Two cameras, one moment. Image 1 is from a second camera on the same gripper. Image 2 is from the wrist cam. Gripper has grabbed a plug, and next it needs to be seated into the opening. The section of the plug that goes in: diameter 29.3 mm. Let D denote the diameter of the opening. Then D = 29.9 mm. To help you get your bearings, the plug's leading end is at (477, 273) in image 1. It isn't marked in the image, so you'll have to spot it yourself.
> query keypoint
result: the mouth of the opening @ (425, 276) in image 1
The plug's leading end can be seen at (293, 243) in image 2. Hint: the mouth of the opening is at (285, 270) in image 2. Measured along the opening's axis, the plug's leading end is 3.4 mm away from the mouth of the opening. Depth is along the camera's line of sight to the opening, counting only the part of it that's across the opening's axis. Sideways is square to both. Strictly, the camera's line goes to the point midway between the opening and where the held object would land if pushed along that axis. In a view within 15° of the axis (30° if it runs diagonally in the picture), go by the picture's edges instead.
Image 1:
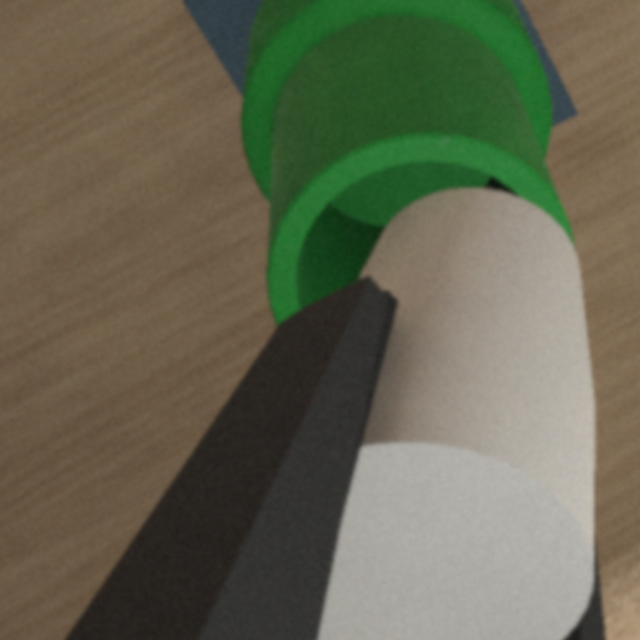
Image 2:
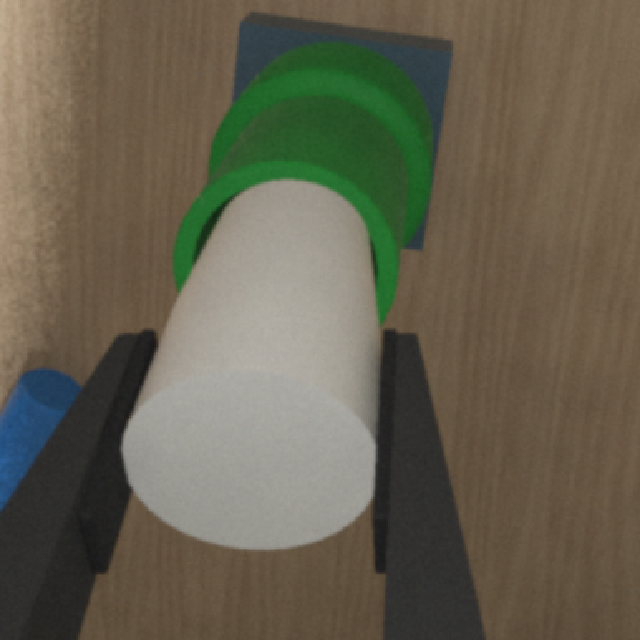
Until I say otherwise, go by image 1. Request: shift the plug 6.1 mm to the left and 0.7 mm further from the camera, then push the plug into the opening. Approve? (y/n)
No. Tilt the plug's tail end 14 degrees to the right and 7 degrees nearer to the camera, pivoting on its tip. Then make that move, and slide it straight in.

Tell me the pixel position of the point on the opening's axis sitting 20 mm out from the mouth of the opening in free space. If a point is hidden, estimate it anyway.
(439, 363)

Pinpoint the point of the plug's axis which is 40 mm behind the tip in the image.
(429, 531)

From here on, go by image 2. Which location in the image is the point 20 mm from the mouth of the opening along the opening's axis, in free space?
(265, 324)

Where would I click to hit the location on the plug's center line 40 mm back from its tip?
(256, 437)

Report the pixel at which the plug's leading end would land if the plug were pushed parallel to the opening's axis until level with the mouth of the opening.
(296, 236)

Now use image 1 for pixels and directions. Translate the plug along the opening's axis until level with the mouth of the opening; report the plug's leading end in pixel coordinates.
(474, 260)
